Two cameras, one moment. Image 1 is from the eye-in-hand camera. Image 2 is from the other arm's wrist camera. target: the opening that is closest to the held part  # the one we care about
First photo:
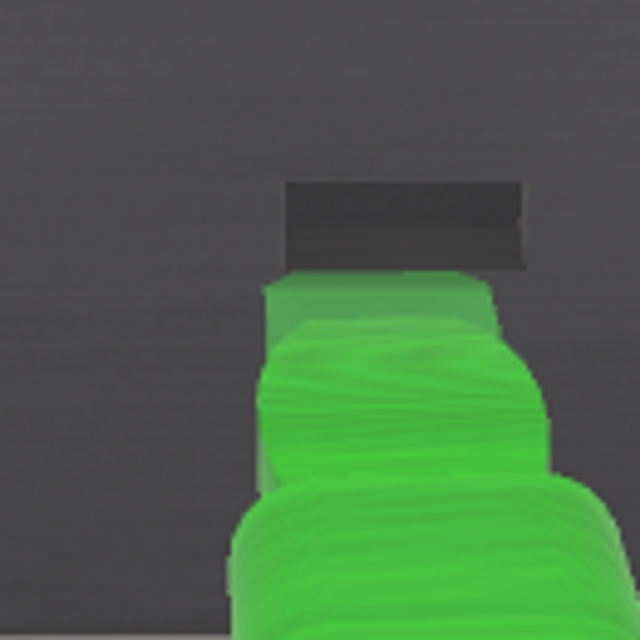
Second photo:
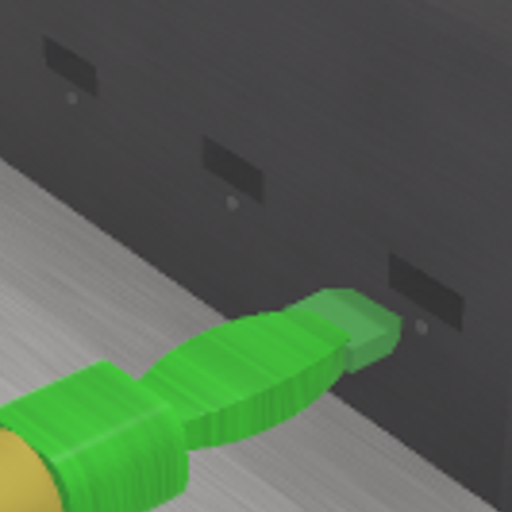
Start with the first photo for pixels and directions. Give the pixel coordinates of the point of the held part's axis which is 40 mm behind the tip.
x=424, y=603
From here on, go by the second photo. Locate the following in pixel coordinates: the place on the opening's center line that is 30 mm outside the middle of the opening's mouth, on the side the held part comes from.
x=249, y=367
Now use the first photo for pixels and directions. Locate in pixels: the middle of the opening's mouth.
x=405, y=227
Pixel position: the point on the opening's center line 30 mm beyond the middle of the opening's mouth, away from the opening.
x=416, y=427
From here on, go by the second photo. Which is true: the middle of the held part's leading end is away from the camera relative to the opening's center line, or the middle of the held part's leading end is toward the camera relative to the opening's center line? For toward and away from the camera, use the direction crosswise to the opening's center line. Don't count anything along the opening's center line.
away
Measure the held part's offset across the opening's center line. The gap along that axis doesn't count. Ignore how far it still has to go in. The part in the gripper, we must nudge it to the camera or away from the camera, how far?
To the camera, 2.6 mm.
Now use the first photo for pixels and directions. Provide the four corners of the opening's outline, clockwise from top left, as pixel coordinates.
x=282, y=182, x=528, y=183, x=526, y=270, x=284, y=270
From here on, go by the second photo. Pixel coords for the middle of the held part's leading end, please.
x=375, y=311
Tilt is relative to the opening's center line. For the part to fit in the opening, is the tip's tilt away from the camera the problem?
Yes
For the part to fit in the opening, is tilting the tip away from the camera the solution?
No
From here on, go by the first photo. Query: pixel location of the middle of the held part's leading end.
x=373, y=294
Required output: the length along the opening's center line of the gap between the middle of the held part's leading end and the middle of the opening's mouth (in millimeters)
6.9 mm
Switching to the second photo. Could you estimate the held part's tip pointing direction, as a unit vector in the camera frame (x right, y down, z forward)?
[0.77, -0.40, 0.49]
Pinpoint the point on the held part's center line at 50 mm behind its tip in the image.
x=79, y=457
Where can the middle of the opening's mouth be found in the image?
x=425, y=291
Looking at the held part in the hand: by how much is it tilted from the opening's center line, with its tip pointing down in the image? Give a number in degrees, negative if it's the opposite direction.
-2
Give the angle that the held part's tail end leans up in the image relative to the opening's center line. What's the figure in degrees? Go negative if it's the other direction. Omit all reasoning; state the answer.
-2
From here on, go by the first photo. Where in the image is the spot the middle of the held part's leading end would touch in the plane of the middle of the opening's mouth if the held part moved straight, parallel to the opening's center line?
x=372, y=253
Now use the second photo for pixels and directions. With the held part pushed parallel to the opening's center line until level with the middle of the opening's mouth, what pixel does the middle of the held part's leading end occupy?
x=414, y=295
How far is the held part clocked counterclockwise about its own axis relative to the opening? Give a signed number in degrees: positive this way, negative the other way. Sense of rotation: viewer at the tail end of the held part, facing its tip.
0
